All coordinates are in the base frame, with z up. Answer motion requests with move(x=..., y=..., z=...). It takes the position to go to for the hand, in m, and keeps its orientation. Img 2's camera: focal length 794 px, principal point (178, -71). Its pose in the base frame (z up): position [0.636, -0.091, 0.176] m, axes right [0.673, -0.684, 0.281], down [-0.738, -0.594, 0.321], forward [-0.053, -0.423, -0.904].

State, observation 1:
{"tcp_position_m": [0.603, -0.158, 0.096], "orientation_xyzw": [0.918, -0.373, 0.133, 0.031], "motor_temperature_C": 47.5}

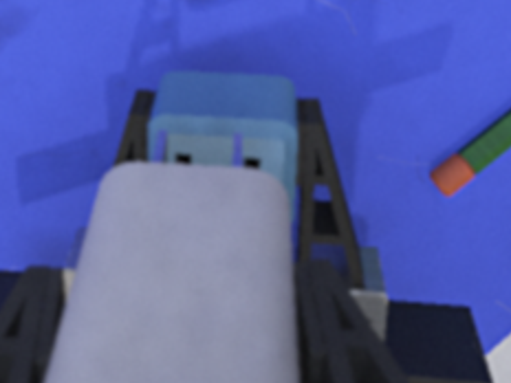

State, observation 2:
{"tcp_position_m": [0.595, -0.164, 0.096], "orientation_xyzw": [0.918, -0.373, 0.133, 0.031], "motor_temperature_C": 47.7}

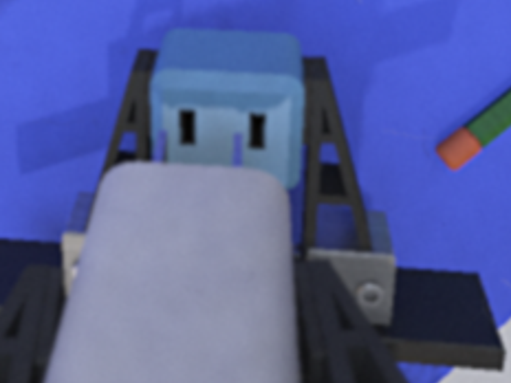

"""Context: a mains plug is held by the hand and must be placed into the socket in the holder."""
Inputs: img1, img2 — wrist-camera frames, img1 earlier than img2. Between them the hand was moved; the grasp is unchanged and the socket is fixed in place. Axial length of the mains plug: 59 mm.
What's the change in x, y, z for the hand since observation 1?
[-0.008, -0.006, 0.000]
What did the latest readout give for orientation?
[0.918, -0.373, 0.133, 0.031]
